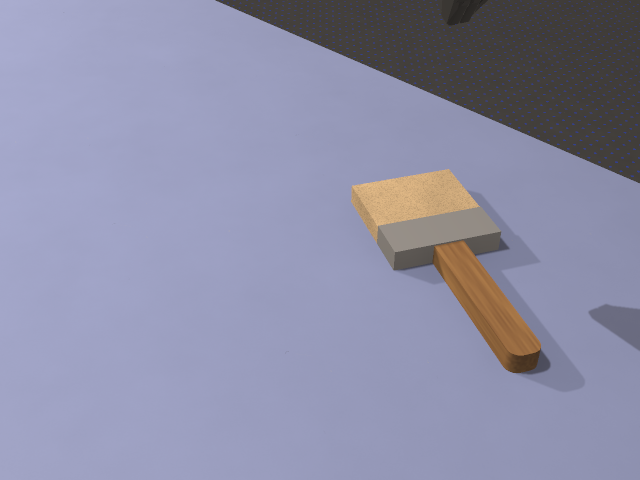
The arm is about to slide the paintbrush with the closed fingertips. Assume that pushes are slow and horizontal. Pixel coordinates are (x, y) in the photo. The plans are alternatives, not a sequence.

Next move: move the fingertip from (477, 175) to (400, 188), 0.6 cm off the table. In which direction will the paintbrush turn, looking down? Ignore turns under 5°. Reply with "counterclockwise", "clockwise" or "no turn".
counterclockwise

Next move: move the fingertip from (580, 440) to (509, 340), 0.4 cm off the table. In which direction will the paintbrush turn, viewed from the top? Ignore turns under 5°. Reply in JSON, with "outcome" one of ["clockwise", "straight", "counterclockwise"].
{"outcome": "straight"}

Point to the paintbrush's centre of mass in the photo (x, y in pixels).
(441, 241)

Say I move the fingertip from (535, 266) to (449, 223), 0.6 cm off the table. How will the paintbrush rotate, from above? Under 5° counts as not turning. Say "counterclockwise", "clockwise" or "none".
counterclockwise

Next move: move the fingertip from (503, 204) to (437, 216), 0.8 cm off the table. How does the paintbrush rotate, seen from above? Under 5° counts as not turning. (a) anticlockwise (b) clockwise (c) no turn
a

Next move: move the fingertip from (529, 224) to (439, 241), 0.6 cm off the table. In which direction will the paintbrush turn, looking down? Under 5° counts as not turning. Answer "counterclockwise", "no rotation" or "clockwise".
no rotation

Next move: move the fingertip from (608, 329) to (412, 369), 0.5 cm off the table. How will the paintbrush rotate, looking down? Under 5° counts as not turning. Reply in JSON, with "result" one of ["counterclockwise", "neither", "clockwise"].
{"result": "clockwise"}

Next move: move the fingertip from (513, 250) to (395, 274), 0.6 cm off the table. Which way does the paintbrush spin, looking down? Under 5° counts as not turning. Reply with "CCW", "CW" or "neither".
CW

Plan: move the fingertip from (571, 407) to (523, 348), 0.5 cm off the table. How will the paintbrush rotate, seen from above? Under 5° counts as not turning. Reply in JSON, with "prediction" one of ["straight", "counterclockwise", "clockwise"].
{"prediction": "straight"}

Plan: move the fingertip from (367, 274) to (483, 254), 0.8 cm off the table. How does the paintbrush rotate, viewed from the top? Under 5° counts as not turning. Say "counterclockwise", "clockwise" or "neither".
counterclockwise

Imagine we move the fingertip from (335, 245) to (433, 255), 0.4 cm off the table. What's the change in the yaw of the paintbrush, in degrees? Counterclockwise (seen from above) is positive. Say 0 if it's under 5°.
24

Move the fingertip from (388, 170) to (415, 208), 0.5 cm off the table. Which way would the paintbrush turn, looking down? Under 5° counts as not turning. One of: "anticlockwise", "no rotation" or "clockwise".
no rotation

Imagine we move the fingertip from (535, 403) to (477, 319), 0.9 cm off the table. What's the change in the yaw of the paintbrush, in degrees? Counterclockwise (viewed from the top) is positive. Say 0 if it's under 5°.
0

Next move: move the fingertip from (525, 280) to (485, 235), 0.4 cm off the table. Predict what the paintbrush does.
It slides, and turns counterclockwise by about 10° (seen from above).

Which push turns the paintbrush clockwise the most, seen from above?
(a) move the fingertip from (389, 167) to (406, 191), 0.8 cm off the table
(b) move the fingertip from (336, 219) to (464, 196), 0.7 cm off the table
(b)
